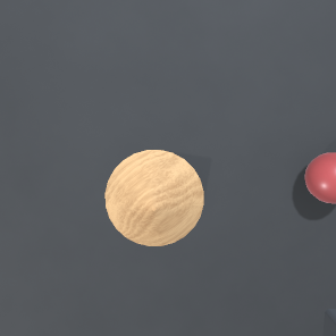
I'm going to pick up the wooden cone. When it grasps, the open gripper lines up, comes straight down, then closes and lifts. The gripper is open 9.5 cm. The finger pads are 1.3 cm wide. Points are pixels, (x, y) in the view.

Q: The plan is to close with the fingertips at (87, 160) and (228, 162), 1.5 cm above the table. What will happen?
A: The fingers miss it, and close on air.
